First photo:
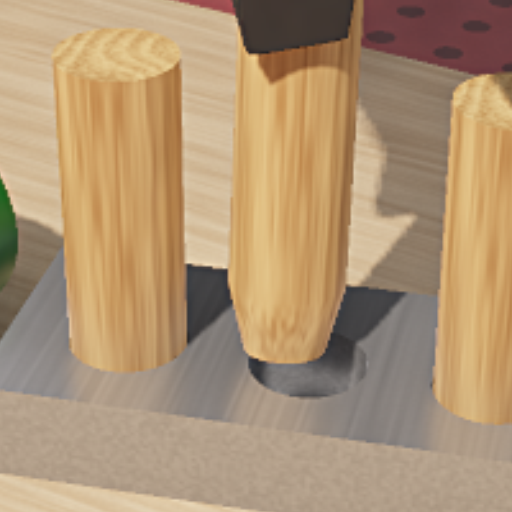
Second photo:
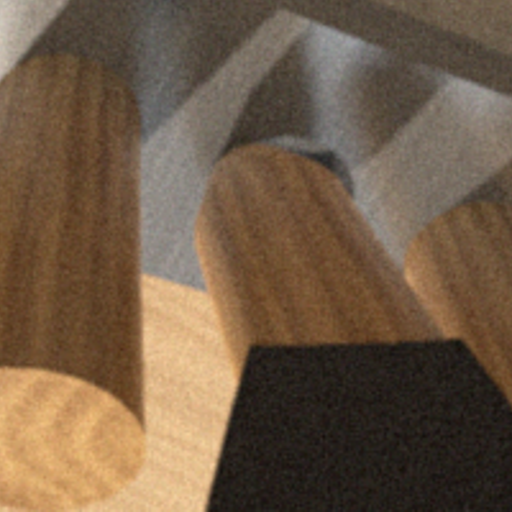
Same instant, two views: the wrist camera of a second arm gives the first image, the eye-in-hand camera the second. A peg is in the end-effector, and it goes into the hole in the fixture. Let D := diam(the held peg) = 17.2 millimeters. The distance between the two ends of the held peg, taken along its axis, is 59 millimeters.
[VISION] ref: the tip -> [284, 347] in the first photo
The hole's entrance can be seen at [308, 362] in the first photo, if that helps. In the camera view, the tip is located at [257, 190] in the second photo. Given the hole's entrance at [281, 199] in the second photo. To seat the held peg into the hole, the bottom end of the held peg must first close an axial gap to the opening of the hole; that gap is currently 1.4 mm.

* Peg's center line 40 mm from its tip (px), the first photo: [297, 83]
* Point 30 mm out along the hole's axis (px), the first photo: [312, 184]
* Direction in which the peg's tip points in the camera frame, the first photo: [-0.07, 0.94, 0.33]
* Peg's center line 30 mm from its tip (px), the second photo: [319, 324]
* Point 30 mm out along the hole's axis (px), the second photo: [321, 380]
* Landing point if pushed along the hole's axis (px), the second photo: [255, 183]
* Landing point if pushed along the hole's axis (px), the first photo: [284, 355]
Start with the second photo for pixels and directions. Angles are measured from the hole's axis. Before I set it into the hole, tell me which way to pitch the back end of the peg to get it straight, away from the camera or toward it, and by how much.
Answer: Away from the camera by 10°
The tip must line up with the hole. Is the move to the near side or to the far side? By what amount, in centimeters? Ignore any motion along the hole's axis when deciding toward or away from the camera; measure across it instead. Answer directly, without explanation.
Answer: Far side, 0.30 cm
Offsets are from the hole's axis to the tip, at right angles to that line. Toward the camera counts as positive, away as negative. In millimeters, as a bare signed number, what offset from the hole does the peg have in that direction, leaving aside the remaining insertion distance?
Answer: 3.0
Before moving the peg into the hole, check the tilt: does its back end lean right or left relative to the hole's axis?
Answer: Right
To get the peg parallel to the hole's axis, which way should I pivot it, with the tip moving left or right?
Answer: Right
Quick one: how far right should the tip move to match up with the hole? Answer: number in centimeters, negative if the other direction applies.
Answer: +0.26
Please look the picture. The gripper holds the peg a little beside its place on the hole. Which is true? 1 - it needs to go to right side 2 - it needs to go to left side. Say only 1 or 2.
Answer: 1
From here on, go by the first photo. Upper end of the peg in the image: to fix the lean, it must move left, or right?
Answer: left
